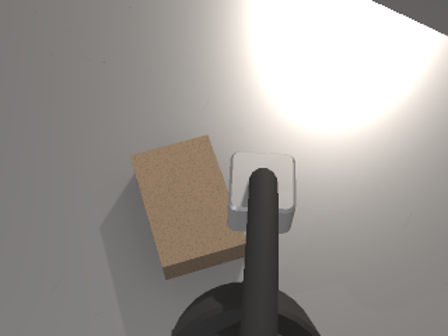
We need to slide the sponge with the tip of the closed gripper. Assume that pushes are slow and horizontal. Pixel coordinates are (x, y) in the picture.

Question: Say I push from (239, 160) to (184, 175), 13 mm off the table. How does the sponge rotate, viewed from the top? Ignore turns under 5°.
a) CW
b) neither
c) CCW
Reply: c
